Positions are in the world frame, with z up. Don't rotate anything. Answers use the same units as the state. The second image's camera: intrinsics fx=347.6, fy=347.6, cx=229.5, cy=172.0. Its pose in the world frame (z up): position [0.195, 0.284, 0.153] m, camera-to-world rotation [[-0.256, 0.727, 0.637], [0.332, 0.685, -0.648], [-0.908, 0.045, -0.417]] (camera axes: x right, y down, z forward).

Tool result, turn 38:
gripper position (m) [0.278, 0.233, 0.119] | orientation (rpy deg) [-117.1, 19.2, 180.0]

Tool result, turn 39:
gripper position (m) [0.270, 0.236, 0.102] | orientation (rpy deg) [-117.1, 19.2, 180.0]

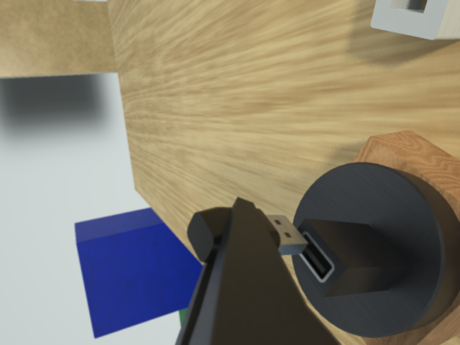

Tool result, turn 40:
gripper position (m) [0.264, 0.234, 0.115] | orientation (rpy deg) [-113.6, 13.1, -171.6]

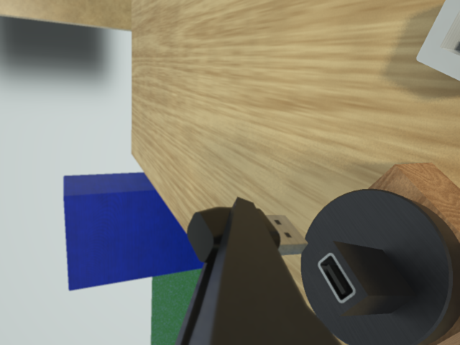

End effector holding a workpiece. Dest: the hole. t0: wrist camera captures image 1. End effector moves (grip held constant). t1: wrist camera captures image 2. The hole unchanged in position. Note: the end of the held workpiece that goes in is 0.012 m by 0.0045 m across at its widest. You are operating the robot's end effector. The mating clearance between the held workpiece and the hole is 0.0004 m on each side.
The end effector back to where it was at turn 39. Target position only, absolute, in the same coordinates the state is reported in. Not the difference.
[0.270, 0.236, 0.102]

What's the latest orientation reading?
[-113.6, 13.1, -171.6]
